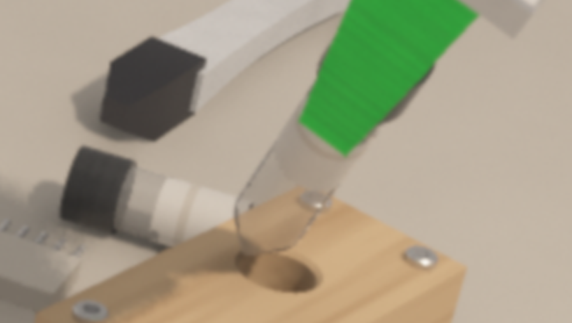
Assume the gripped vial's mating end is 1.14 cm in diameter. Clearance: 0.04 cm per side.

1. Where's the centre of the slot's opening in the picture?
[278, 269]
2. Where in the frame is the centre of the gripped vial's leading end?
[249, 247]
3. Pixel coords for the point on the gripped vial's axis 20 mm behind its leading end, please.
[290, 188]
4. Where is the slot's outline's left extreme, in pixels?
[239, 259]
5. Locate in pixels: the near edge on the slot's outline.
[274, 288]
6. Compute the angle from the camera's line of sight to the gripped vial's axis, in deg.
31.9°
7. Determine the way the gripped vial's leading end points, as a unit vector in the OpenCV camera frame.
[-0.26, 0.48, 0.84]
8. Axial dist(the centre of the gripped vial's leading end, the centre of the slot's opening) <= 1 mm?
yes
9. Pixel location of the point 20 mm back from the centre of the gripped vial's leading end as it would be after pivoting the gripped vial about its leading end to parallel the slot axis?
[276, 133]
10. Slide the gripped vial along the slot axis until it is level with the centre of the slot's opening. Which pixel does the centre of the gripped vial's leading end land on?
[247, 252]
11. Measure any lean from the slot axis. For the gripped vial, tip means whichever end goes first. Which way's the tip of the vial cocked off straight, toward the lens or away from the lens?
Away
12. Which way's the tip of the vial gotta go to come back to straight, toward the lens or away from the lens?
Toward
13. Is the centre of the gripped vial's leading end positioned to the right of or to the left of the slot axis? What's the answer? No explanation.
left
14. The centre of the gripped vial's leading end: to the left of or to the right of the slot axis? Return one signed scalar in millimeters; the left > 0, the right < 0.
5.2
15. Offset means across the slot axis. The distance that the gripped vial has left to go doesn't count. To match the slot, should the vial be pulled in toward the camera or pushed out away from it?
Pulled in
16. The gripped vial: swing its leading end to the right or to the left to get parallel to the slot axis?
right
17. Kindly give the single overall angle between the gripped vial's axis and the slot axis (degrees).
33.0°
